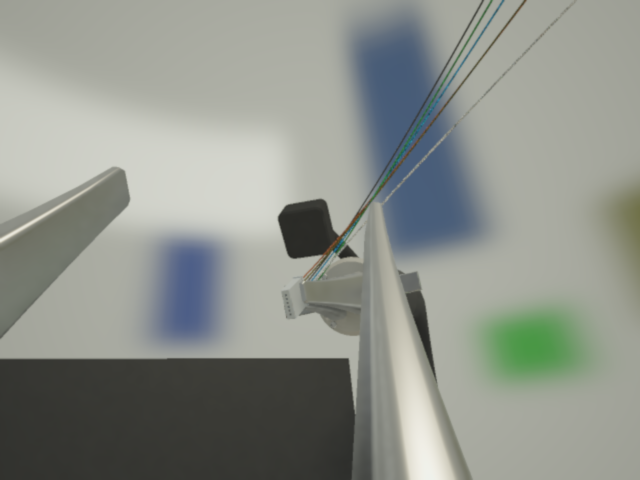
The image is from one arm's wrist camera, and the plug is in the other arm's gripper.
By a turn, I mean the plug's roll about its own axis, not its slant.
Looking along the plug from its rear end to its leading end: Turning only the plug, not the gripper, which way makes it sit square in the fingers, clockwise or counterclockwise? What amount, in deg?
6° clockwise
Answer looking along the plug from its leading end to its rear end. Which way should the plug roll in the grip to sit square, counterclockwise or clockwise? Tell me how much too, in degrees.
6° counterclockwise
